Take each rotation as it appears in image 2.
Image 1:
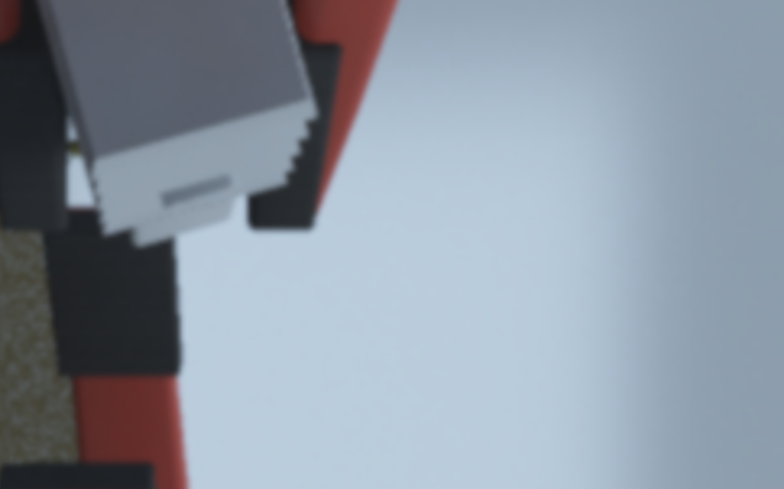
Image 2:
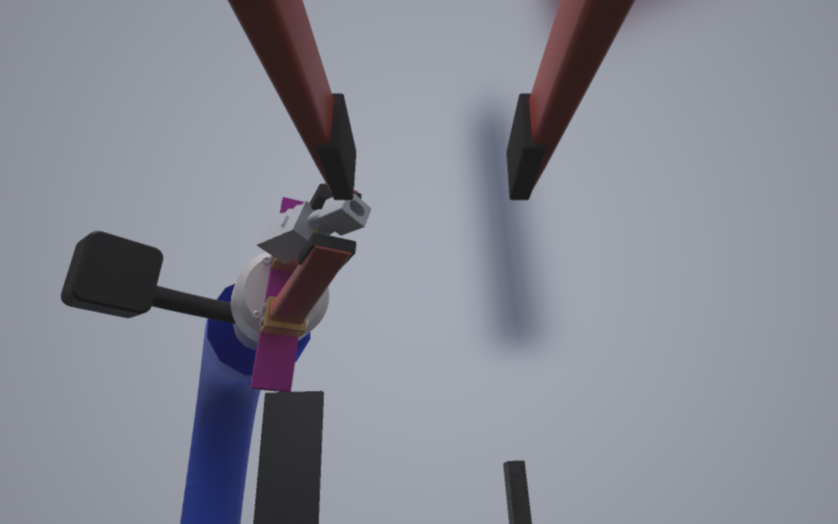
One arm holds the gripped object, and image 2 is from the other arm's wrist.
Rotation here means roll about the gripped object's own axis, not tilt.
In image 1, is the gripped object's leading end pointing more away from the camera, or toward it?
Away
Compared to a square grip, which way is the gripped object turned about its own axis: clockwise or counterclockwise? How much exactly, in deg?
16 degrees clockwise
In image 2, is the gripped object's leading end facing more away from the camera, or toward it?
Toward
